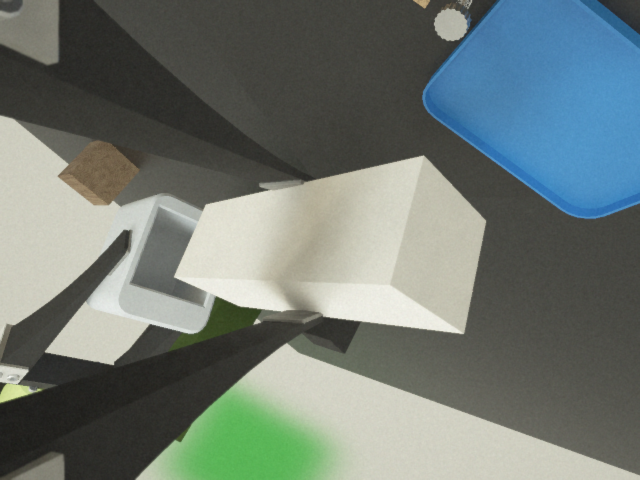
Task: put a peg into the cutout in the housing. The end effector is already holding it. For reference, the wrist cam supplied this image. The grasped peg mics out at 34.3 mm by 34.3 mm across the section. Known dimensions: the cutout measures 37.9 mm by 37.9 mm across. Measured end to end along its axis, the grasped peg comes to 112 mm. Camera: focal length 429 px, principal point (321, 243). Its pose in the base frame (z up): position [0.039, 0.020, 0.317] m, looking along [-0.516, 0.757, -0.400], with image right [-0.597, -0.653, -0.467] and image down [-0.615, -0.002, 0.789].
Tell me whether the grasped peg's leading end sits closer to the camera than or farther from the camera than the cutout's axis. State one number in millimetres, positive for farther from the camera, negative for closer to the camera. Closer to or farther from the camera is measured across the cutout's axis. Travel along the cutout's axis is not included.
5.0

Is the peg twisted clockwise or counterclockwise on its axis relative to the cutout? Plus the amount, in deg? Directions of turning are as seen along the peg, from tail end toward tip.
5° clockwise

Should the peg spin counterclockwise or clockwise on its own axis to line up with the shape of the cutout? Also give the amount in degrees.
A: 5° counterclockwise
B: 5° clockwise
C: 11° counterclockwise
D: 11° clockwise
A

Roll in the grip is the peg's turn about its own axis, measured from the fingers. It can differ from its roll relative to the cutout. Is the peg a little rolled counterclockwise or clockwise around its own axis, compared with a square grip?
clockwise

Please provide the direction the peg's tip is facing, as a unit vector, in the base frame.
[0.00, 1.00, 0.05]

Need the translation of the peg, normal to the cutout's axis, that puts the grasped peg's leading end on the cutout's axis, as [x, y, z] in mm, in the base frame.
[4.0, -0.2, 3.0]

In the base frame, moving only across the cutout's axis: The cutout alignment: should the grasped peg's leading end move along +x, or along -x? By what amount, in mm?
4.0 mm +x

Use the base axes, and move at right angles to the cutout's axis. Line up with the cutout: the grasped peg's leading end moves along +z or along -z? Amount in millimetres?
3.0 mm +z

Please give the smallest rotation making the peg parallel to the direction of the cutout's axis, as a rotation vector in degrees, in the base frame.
[0, 0, 0]

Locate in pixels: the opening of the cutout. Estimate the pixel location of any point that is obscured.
(183, 257)

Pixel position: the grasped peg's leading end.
(223, 256)

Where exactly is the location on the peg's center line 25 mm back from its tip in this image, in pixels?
(254, 255)

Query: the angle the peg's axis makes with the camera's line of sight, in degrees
30

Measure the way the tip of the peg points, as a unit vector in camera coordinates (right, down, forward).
[-0.68, 0.04, 0.73]

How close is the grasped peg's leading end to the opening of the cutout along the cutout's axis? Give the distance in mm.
29.9 mm

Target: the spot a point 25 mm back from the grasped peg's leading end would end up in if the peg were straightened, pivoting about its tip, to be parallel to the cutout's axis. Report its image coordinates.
(254, 255)

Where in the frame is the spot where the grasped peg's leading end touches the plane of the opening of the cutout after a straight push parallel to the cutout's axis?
(192, 257)
